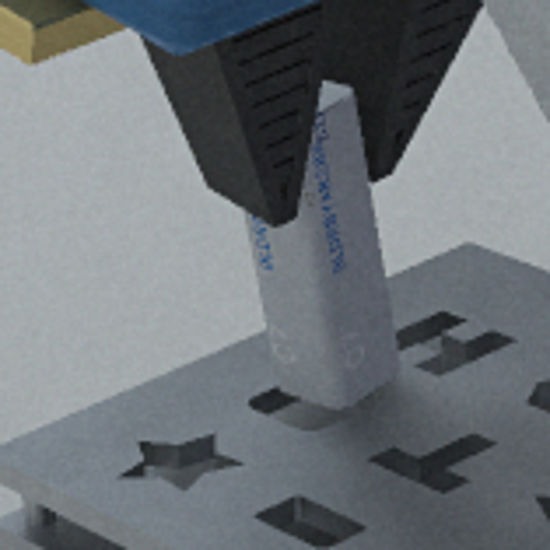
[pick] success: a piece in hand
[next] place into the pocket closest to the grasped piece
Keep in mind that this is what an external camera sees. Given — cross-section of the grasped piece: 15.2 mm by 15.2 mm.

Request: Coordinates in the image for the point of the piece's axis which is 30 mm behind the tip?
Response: (308, 209)
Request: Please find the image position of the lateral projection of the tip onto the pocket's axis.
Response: (313, 393)
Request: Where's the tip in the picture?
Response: (340, 379)
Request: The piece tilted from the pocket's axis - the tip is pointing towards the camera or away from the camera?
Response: away
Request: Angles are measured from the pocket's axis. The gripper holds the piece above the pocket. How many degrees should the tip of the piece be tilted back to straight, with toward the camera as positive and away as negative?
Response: +5°
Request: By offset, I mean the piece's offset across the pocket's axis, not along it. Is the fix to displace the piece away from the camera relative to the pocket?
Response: No
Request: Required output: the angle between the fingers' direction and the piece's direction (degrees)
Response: 17°
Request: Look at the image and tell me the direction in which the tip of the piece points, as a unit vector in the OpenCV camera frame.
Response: [0.17, 0.81, 0.56]
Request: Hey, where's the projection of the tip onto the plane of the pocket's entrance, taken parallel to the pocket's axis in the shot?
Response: (340, 386)
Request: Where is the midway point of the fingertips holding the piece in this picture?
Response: (301, 180)
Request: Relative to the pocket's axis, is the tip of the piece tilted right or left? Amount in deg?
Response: right, 6°
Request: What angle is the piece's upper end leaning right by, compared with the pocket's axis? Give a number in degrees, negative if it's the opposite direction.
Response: -6
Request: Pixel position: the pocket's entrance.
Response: (314, 400)
